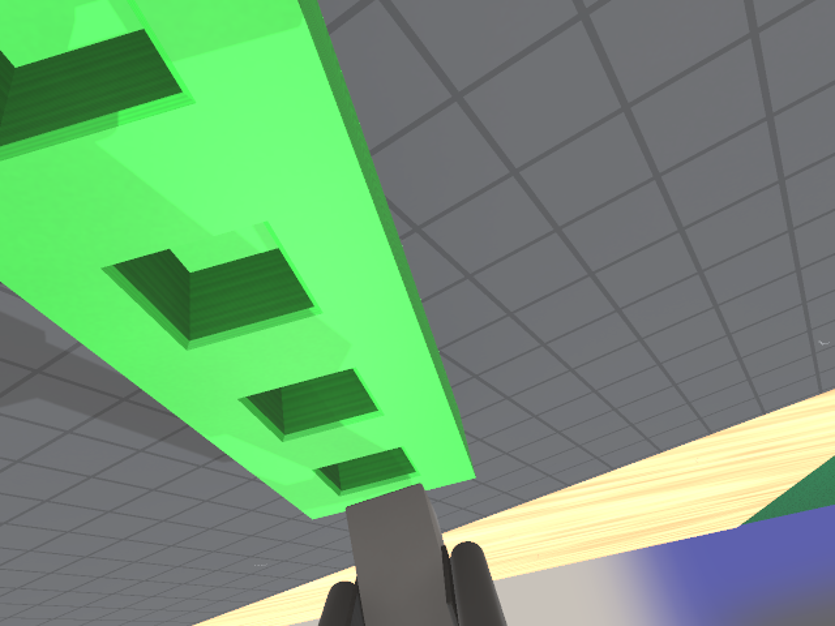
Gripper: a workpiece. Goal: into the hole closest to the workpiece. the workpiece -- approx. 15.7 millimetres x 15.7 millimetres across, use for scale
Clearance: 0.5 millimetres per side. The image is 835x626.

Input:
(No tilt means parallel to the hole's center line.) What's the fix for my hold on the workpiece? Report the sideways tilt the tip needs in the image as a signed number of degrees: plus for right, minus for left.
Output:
3°
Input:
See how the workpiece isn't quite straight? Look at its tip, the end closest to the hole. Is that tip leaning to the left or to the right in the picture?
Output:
Left
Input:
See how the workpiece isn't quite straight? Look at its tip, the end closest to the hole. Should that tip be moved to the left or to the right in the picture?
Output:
Right
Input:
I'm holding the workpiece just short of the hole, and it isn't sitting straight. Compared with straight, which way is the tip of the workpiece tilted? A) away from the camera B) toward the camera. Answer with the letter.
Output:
A
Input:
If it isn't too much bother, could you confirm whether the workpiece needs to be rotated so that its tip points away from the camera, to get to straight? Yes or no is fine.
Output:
No
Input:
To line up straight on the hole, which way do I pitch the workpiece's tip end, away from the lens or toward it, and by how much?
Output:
Toward the lens, 8°
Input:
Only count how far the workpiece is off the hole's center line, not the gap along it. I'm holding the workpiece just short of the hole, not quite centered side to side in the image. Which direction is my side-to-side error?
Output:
Rightward.
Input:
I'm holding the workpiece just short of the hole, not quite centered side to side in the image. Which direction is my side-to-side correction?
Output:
Leftward.
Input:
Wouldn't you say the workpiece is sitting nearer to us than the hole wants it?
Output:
No
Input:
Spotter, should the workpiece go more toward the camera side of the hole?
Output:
Yes
